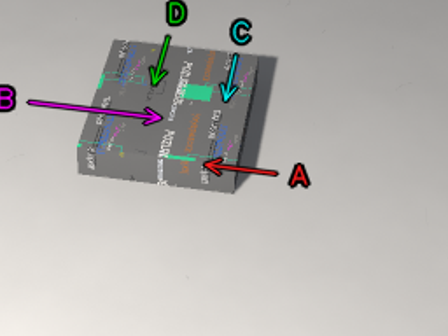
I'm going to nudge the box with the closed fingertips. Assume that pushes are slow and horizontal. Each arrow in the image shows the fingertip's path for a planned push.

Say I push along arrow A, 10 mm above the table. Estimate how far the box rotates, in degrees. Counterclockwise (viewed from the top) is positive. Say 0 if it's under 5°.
-16

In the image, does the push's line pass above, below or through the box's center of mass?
Below it

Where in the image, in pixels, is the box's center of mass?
(170, 113)

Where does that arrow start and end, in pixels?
From (275, 173) to (206, 164)
